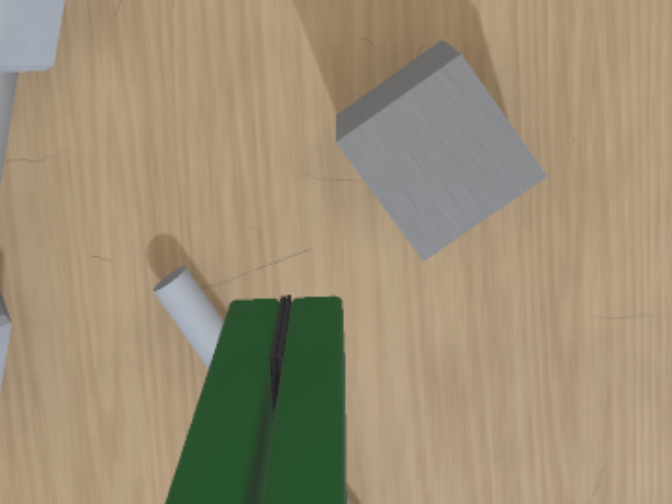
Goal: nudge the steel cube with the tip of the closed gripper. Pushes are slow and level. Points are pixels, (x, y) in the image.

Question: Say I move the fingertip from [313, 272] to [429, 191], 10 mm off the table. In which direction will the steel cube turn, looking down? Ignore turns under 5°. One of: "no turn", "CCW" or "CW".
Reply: CCW
